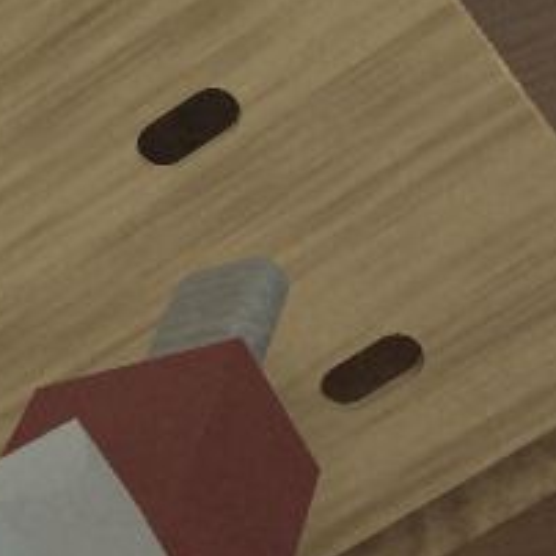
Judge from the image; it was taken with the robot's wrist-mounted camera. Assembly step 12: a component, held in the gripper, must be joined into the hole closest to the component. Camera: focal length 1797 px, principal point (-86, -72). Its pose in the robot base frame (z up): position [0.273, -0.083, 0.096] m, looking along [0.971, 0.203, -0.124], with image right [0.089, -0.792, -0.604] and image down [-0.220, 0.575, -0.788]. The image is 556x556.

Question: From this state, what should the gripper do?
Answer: Swing the component's rear end 19° to the right and 10° toward the viewer, pivoting on its tip. Turn it 8° anticlockwise, as seen from its rear end. Move the component 1.6 mm to the left and 4.4 mm toward the viewer. Then guide it straight in.

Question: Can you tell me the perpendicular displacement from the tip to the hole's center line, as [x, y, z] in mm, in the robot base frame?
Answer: [0.0, -0.6, 4.7]

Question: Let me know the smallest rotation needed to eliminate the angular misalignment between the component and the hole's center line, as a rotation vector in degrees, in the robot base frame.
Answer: [0, 0, 22]

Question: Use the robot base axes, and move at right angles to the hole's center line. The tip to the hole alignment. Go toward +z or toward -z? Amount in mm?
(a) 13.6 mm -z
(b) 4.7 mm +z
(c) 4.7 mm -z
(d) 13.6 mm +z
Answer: b

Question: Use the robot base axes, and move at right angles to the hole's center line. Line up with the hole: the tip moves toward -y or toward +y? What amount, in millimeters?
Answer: 0.6 mm -y

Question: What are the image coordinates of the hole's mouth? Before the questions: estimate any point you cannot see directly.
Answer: (188, 130)

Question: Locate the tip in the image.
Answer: (233, 286)

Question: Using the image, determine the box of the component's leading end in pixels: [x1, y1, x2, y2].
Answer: [180, 256, 287, 315]

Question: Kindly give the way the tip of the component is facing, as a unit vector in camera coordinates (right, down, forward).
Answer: [0.39, -0.42, 0.82]

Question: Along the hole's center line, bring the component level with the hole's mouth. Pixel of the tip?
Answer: (215, 179)
